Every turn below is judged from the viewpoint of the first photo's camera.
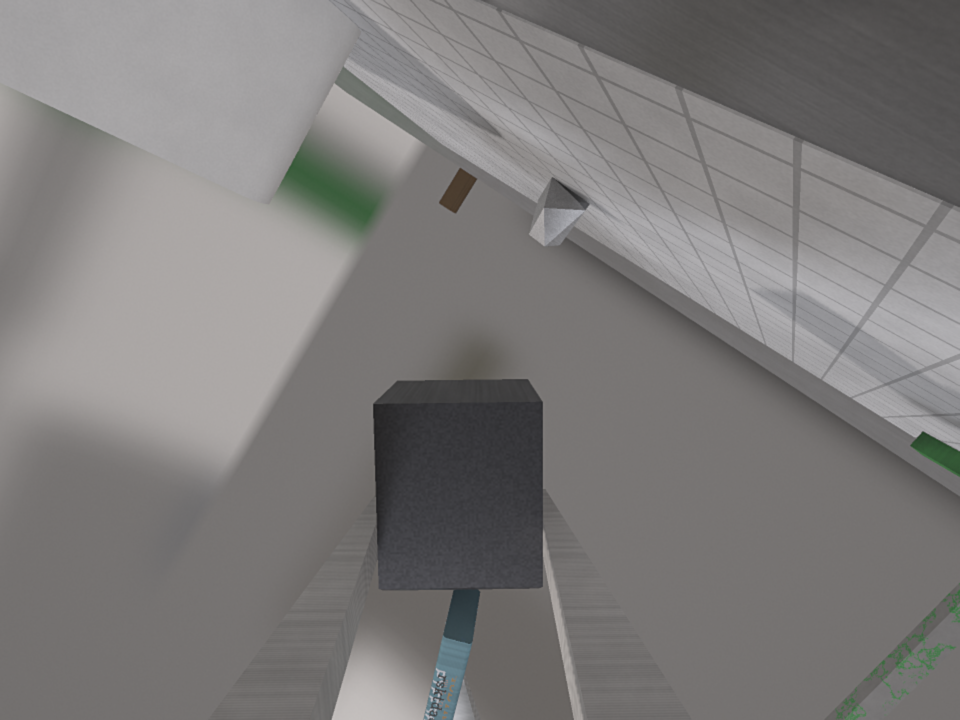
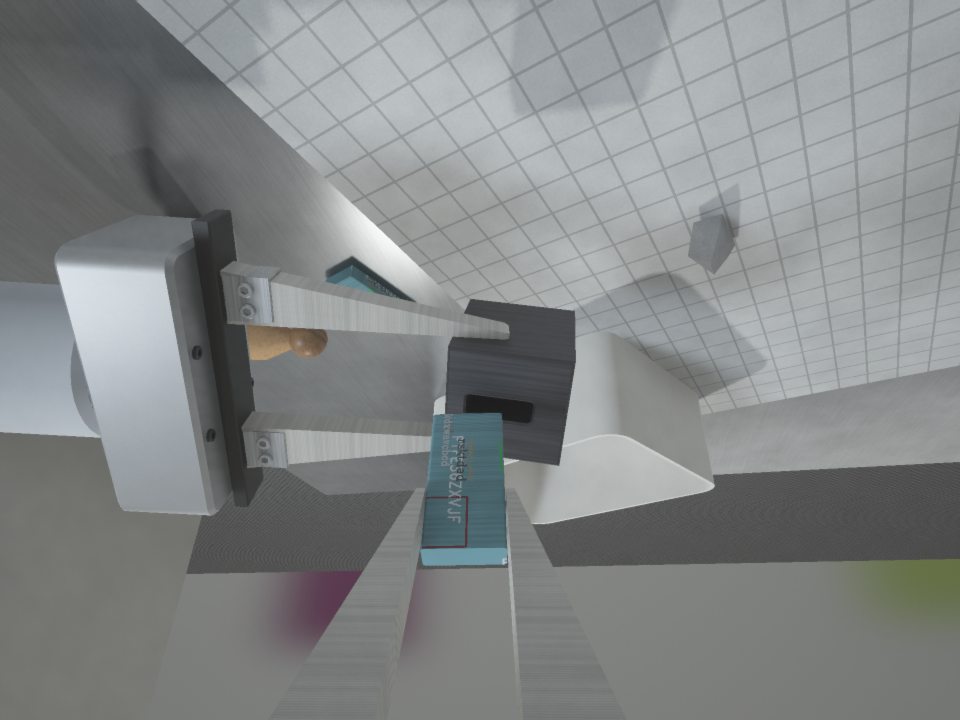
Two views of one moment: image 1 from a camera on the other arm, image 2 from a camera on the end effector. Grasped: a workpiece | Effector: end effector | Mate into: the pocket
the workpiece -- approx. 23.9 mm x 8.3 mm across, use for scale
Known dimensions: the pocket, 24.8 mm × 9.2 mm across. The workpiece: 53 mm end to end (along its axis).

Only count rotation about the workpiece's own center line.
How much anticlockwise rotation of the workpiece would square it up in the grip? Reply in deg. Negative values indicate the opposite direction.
2

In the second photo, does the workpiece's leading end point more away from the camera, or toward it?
Away

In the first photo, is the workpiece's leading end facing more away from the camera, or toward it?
Toward
